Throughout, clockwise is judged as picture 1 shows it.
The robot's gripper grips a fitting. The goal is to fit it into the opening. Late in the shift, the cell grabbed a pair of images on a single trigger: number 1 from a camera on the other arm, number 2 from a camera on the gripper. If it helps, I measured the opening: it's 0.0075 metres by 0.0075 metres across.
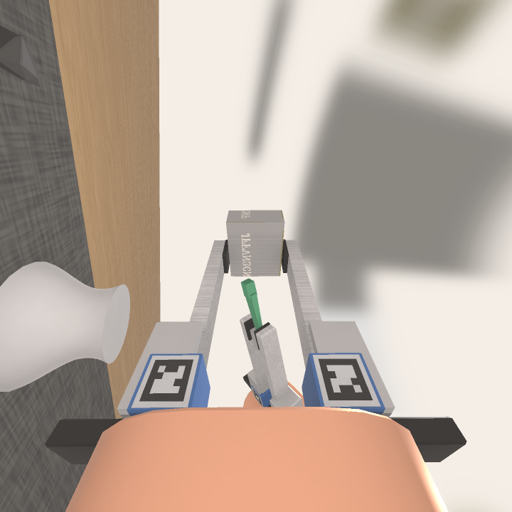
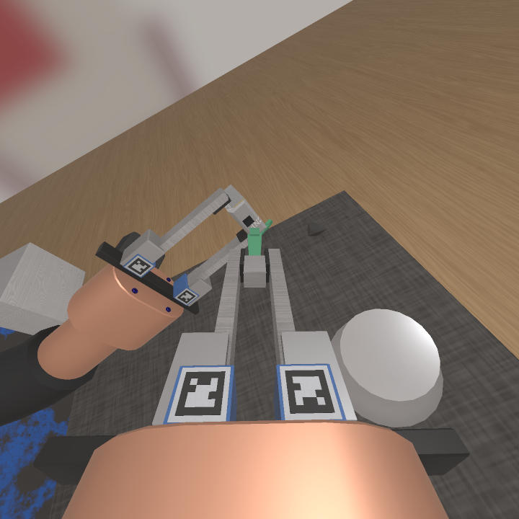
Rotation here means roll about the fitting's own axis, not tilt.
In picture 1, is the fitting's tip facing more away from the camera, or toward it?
Toward
